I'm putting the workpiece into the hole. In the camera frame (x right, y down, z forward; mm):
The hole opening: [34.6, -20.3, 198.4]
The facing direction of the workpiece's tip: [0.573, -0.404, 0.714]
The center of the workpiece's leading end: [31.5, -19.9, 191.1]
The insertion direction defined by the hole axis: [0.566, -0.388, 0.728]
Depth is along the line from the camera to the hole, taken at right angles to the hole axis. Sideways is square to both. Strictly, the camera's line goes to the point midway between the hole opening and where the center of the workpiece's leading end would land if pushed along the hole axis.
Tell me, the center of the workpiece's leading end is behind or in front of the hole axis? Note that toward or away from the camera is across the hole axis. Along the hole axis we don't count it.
in front
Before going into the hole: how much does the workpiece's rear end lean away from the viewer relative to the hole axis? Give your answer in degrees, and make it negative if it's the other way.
1
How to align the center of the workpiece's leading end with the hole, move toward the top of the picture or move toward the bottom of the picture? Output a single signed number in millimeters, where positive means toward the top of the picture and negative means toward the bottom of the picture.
-1.3
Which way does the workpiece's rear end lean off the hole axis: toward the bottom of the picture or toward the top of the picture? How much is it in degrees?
down, 1°
